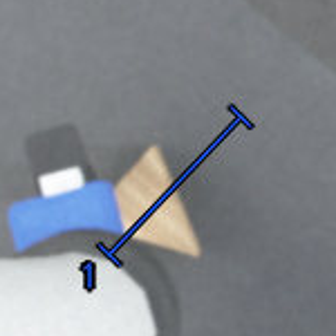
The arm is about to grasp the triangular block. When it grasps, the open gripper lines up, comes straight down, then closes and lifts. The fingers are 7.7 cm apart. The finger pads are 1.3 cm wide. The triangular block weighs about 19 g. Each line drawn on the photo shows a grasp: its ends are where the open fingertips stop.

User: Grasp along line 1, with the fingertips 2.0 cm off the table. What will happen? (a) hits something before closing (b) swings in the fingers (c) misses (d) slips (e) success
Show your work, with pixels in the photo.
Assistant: Open fingertips: [109, 254] and [240, 116]
Way in: clear.
The fingers overlap it by 1.8 cm from their tips.
Width at the pads: 2.8 cm
Once gripped, the pads press on it about 25° from head-on.
Weight: about 19 g
Center of mass: [147, 206], 0.2 cm horizontally from the middle of where it's gripped
The pads can hold that.
Answer: e
